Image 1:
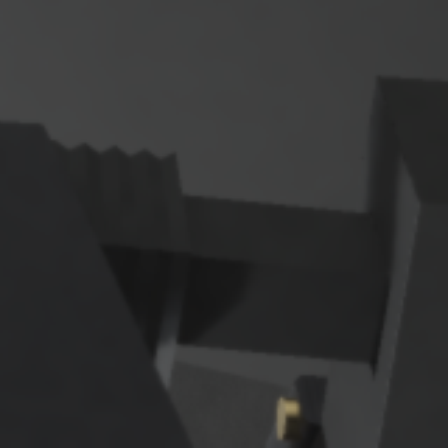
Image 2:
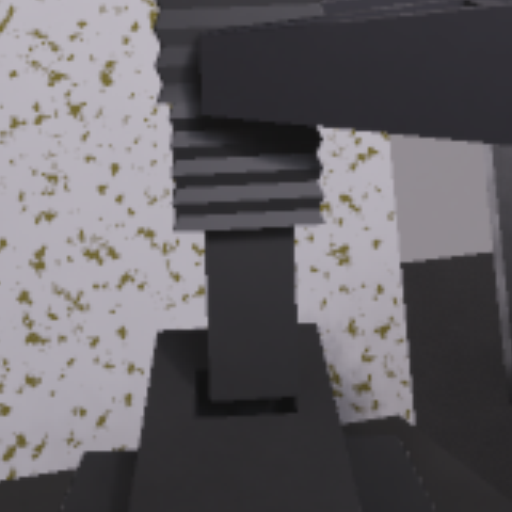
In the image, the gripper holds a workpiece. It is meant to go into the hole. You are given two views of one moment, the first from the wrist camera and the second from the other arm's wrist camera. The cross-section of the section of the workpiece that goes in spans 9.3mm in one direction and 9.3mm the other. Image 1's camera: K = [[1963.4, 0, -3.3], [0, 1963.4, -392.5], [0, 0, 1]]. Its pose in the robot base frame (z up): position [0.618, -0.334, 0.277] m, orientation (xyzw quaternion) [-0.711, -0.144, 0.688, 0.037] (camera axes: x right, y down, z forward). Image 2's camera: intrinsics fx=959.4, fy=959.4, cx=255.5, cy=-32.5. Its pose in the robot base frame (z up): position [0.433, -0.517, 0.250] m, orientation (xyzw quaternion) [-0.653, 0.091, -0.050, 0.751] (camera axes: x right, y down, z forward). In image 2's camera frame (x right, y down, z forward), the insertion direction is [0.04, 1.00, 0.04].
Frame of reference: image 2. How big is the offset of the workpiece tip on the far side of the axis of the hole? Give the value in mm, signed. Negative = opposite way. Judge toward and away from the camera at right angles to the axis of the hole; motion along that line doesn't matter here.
1.4

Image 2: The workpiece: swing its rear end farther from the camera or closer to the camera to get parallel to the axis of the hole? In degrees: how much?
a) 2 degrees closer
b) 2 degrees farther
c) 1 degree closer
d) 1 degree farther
a

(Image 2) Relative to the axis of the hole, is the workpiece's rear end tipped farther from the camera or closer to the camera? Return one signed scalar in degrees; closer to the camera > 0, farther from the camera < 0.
-2

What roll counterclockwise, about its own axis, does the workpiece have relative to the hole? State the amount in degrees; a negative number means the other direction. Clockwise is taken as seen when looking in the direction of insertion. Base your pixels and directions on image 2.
1

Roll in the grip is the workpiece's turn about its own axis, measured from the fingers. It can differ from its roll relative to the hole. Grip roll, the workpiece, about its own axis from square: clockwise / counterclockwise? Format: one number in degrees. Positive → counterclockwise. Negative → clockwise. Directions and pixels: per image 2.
0
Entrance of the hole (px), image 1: [372, 293]
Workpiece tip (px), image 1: [372, 287]
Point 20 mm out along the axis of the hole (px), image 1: [154, 279]
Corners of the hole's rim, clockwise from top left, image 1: [369, 209], [391, 282], [374, 380], [354, 303]
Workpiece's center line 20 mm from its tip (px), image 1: [154, 265]
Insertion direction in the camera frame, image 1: [1.00, 0.07, 0.02]
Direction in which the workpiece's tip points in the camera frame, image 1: [0.99, 0.11, 0.04]
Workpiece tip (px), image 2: [253, 380]
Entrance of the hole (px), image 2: [244, 390]
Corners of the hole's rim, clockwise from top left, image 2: [195, 370], [290, 365], [297, 413], [192, 418]
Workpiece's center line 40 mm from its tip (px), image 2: [238, 9]
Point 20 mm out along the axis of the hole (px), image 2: [237, 204]
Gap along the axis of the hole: 0.3 mm
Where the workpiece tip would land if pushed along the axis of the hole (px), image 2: [253, 383]
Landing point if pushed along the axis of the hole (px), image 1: [376, 287]

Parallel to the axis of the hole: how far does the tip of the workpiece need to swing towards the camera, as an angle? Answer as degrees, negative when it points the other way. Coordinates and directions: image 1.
1
